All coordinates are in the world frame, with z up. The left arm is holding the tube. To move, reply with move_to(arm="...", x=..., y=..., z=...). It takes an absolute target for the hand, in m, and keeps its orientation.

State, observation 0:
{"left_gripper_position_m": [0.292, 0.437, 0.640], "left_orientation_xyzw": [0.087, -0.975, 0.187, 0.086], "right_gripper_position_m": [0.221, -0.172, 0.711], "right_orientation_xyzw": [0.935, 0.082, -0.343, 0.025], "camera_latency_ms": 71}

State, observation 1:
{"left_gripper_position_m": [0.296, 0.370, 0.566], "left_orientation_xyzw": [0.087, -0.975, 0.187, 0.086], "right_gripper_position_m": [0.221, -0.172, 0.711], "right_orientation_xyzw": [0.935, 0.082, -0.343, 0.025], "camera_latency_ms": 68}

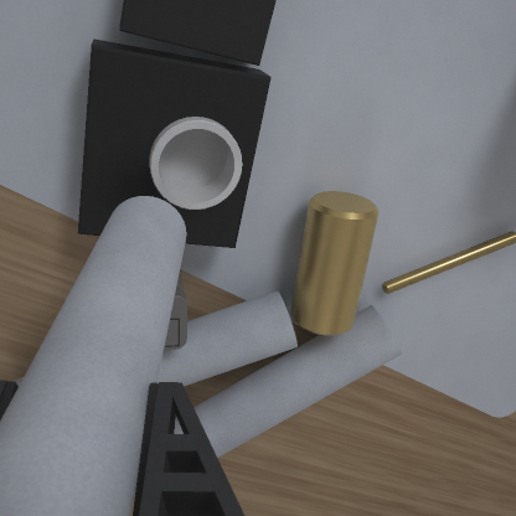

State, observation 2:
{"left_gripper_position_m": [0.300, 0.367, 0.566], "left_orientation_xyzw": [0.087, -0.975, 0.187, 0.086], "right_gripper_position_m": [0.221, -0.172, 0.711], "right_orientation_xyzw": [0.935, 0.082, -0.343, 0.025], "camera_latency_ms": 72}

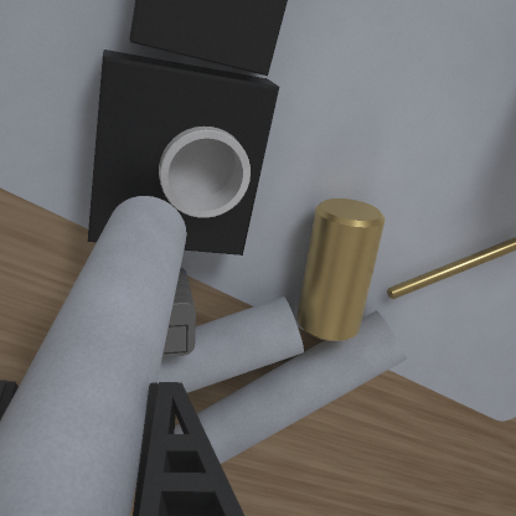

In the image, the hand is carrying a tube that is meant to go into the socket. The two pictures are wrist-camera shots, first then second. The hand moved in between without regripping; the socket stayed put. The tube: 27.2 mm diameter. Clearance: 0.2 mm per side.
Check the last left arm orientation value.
[0.087, -0.975, 0.187, 0.086]
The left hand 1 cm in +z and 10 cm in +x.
move_to(arm="left", x=0.400, y=0.367, z=0.576)
